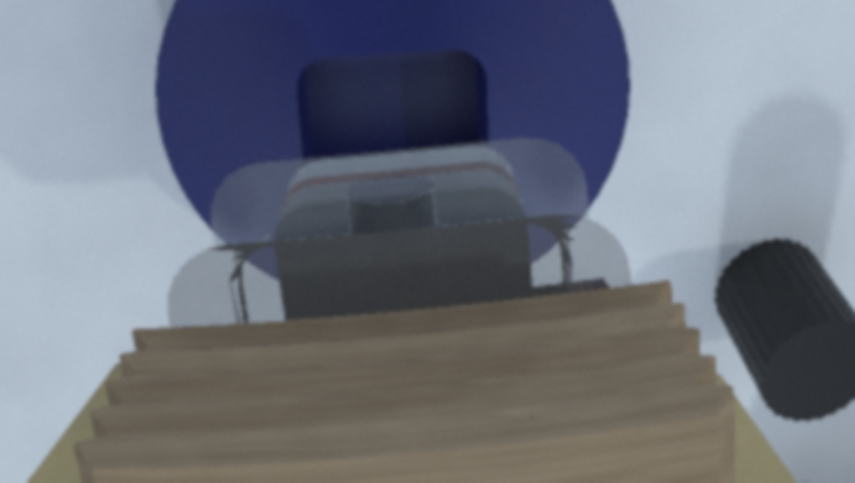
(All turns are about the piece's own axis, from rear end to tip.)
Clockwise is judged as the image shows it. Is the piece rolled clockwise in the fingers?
no
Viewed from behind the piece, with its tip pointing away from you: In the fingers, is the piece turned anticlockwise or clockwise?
anticlockwise
